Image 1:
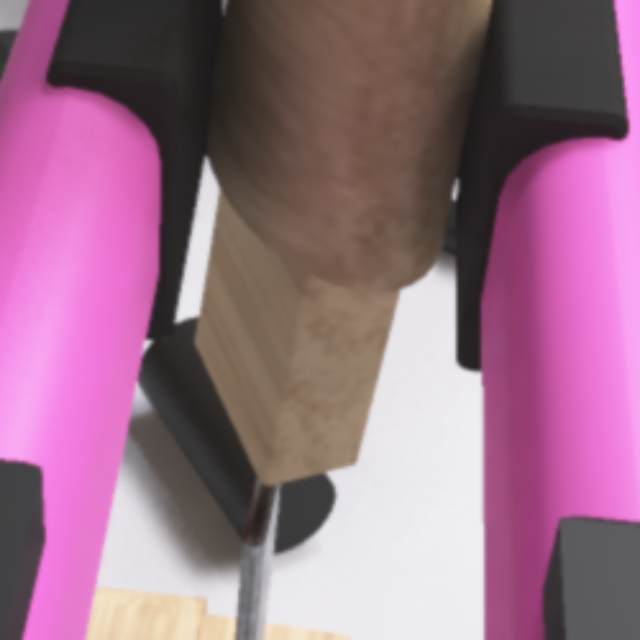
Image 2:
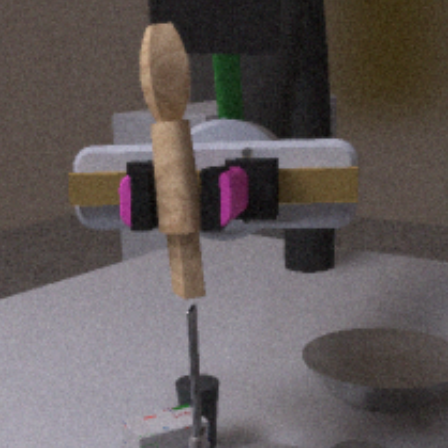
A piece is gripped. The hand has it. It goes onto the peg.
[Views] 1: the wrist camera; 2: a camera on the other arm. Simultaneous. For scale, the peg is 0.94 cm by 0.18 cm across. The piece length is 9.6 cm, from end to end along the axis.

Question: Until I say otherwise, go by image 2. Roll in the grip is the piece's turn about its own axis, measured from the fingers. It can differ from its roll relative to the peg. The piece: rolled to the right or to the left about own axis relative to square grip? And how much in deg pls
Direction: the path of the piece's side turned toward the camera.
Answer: Right, 27 degrees
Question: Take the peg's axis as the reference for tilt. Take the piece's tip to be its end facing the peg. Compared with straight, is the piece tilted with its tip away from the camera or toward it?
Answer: It's tilted with its tip toward the camera.
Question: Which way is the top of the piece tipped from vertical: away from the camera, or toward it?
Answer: away
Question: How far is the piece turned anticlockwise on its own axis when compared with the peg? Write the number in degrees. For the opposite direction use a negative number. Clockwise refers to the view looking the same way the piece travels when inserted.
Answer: 32
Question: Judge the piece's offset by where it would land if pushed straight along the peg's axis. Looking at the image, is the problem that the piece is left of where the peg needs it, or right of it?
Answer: It's left of it.
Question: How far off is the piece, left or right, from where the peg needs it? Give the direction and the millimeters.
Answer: 0.8 mm left
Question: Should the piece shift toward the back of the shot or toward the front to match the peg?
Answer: Toward the back
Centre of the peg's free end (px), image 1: (263, 498)
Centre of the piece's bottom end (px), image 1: (273, 401)
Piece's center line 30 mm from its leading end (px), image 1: (333, 109)
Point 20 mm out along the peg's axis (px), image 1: (281, 303)
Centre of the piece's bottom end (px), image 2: (188, 294)
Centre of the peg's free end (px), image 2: (191, 307)
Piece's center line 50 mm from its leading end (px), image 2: (173, 158)
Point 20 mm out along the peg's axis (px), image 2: (189, 256)
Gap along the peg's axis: 6.4 mm
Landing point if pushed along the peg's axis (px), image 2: (189, 310)
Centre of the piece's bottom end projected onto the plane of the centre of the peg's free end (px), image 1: (267, 460)
